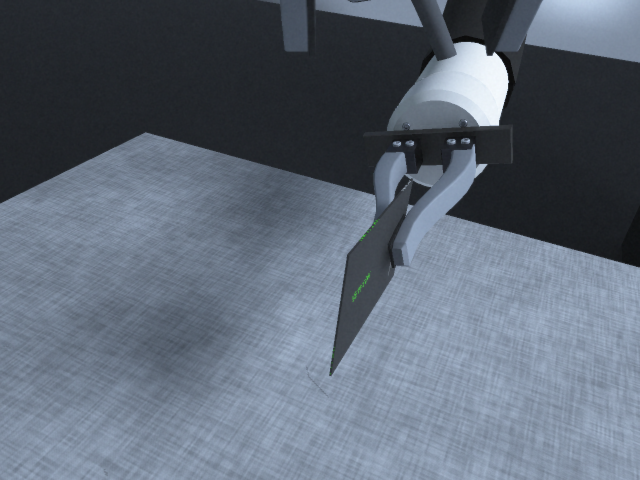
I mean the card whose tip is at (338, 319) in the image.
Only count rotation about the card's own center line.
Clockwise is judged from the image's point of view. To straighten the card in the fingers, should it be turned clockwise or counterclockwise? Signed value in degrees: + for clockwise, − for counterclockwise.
-15
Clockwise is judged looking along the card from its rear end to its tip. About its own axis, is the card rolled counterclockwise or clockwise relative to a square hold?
counterclockwise
